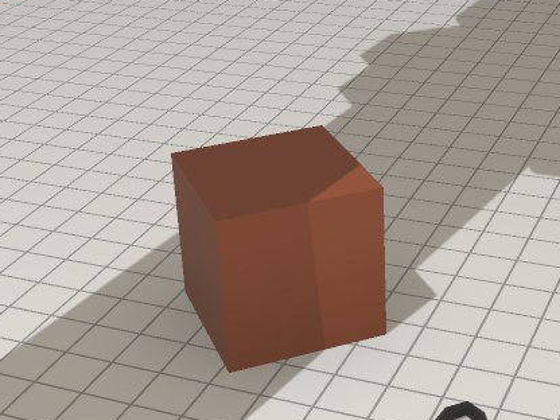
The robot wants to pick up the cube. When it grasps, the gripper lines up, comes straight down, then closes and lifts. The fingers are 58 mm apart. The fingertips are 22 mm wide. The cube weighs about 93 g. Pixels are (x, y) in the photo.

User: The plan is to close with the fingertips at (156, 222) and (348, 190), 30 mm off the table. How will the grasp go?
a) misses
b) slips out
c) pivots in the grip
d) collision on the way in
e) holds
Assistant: e
